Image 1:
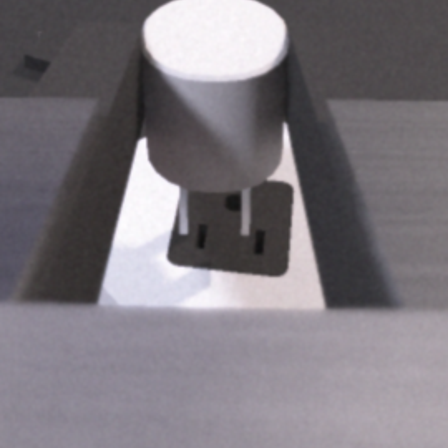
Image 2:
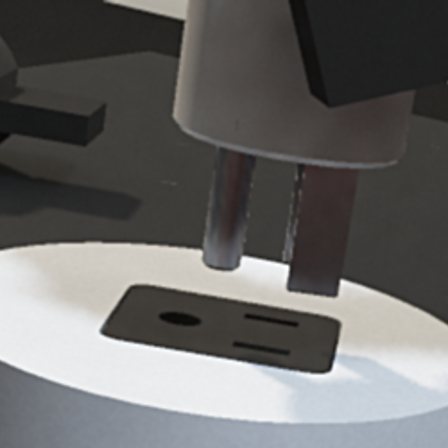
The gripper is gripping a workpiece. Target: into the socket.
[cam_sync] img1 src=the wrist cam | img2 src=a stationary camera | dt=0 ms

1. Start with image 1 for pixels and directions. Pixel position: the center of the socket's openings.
(232, 221)

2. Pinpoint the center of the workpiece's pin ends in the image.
(214, 206)

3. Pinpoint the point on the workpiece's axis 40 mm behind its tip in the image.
(214, 55)

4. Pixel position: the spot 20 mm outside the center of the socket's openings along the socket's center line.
(233, 154)

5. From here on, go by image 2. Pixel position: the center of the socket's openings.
(226, 327)

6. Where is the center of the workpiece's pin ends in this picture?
(268, 273)

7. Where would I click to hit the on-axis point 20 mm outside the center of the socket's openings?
(248, 172)

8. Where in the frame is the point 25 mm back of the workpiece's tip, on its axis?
(298, 71)

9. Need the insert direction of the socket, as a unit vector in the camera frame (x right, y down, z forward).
[-0.18, 0.93, 0.33]

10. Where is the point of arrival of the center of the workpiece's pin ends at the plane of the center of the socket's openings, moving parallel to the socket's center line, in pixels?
(258, 340)

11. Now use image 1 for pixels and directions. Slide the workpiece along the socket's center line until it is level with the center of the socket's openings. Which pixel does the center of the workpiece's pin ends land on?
(214, 235)

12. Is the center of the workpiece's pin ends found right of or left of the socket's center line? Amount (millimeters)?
Left, 3.9 mm

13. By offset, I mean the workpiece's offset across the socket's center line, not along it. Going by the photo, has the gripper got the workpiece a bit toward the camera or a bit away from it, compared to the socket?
A bit toward the camera, 4.0 mm.

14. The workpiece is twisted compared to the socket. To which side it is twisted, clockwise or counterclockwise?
Counterclockwise

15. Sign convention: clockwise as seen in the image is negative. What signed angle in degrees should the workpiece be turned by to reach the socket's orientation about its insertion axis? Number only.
-7

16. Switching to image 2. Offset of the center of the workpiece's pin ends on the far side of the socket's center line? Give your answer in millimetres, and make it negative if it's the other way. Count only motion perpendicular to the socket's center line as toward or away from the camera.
-3.7
